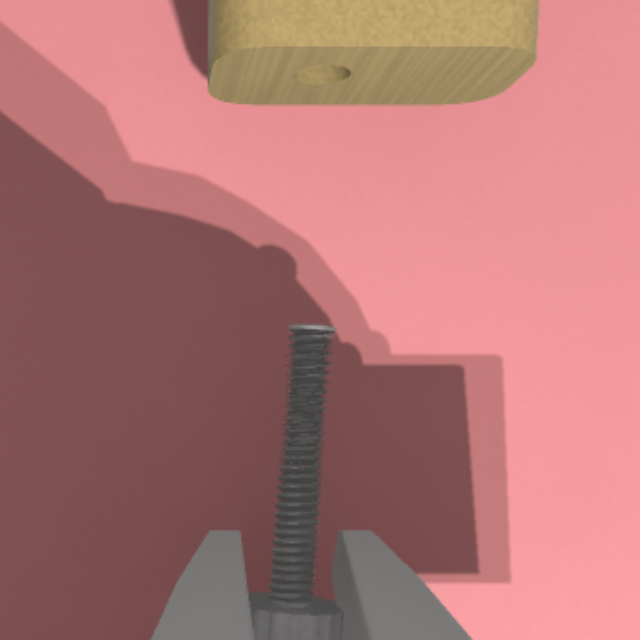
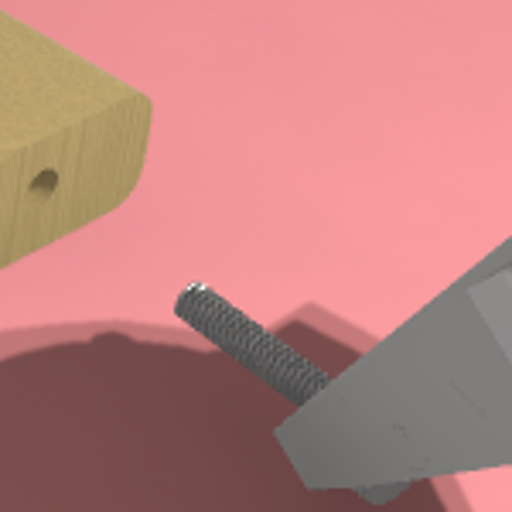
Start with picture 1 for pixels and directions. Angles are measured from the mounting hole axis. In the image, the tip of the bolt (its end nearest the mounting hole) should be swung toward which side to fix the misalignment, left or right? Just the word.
left

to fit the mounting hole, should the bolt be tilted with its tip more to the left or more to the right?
left

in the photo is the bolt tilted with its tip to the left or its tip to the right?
right

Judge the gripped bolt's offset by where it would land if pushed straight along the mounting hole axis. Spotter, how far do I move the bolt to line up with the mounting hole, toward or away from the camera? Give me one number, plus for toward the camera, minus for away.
+2 mm

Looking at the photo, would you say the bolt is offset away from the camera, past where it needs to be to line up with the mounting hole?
Yes

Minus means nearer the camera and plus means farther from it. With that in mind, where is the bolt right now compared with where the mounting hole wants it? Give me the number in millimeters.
+2 mm
